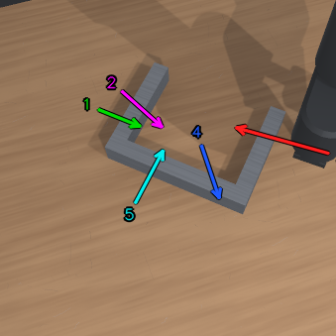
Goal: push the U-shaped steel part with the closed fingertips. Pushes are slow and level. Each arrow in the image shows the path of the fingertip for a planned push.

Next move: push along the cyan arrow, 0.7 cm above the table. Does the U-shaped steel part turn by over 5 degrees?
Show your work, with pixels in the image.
The push goes from (135, 202) to (162, 150).
In the image, it goes mostly up.
The center of mass is at (190, 147).
The push's line passes left of the center of mass.
Pushing up, left of the center of mass, turns it clockwise.
Answer: Yes
